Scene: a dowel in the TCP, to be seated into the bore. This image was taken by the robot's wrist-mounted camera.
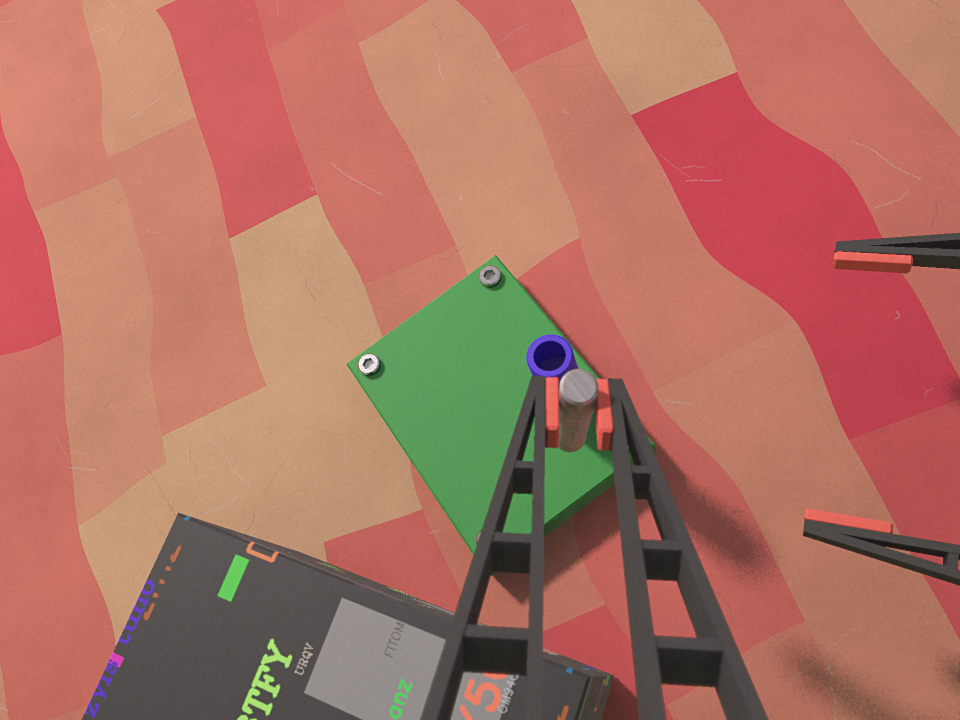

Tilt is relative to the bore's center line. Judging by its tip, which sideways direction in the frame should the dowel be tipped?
Right
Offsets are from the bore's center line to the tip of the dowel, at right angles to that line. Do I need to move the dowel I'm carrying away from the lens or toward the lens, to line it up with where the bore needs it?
I need to move it away from the lens.
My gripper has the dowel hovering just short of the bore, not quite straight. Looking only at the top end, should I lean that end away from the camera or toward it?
Away from the camera.
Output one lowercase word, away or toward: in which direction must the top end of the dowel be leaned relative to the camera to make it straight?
away
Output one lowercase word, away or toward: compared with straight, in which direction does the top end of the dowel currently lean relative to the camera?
toward
